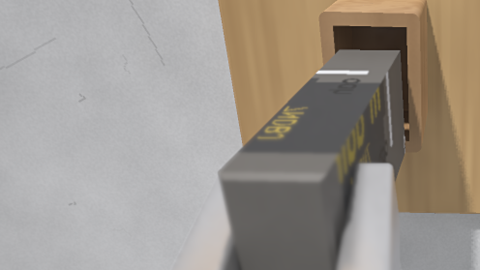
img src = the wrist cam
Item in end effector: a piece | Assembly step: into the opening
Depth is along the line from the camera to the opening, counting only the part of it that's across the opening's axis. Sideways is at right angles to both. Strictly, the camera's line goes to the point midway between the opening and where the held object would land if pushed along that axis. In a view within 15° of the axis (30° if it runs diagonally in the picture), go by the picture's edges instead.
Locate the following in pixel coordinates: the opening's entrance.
[372, 86]

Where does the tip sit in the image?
[374, 101]

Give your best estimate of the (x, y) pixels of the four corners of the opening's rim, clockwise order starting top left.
[332, 25], [406, 27], [409, 141], [342, 139]

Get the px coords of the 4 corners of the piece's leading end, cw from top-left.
[343, 52], [397, 53], [402, 147], [352, 146]

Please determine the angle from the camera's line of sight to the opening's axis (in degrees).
18

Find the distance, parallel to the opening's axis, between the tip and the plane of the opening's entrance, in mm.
1.5 mm

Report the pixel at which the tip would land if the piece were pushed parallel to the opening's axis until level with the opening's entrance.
[375, 100]

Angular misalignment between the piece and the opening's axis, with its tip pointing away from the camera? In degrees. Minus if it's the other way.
-1

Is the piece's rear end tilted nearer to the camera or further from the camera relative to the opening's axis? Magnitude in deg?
1 degree further

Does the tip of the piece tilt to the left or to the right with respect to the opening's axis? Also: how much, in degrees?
2 degrees right

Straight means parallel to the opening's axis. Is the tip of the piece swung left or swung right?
It's swung right.

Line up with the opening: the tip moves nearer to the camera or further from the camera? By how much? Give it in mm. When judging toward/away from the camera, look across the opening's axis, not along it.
2.9 mm nearer

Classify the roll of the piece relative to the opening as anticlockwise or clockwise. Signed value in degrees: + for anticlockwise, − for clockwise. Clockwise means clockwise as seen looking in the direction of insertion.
1
